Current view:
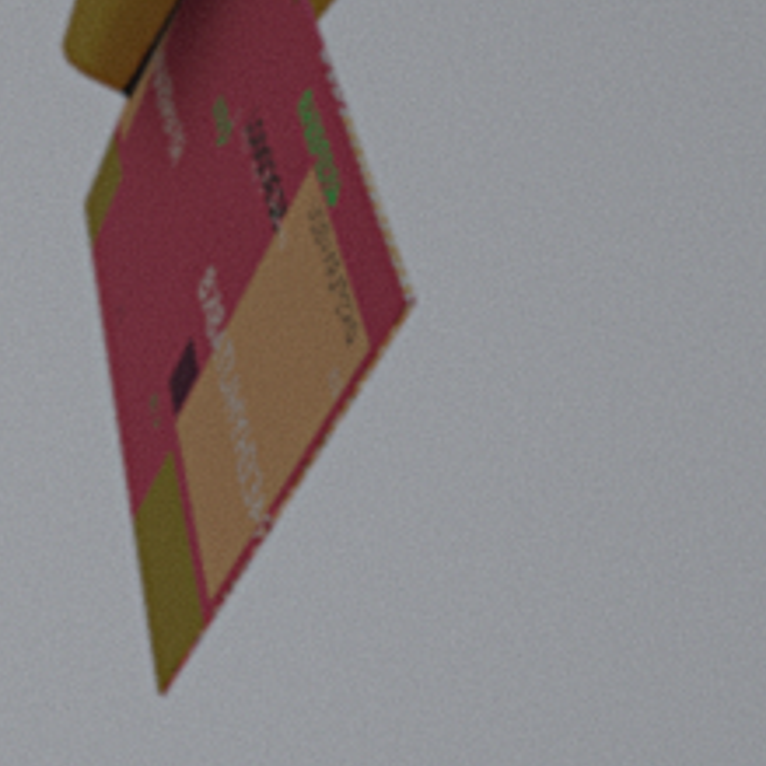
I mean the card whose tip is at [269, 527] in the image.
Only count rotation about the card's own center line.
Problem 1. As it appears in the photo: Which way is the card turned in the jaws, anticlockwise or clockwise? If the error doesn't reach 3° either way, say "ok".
Anticlockwise

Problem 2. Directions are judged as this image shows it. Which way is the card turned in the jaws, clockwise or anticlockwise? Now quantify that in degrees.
13° anticlockwise

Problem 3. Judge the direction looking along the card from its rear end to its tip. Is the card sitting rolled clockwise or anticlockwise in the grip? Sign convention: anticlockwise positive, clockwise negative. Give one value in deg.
-13
